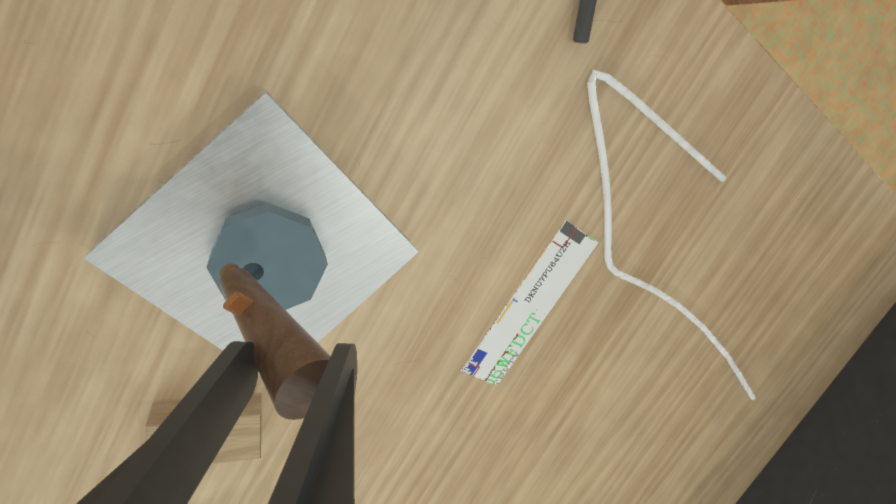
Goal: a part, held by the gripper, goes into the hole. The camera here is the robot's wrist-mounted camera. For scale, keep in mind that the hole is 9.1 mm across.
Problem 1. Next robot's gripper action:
Tilt the part's tail end 22° left and 5° towards the camera, pivoting on its tip. Move the part 9.0 mm right and 9.8 mm away from the camera. Then guide it straight in.

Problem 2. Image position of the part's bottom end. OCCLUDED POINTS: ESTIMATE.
x=229, y=272

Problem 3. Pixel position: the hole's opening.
x=252, y=272

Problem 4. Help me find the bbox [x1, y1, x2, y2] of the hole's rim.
[241, 262, 263, 281]

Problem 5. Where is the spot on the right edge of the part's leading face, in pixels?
x=239, y=271

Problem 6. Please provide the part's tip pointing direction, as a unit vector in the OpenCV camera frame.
[-0.62, -0.45, 0.64]

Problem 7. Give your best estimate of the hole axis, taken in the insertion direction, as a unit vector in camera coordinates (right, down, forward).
[-0.33, -0.38, 0.87]

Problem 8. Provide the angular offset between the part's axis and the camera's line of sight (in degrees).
35°

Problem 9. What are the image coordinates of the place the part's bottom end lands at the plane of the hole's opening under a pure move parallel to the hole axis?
x=233, y=249

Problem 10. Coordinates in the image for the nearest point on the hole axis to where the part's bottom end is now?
x=251, y=296

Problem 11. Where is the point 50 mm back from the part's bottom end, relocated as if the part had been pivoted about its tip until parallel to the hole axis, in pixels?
x=217, y=339
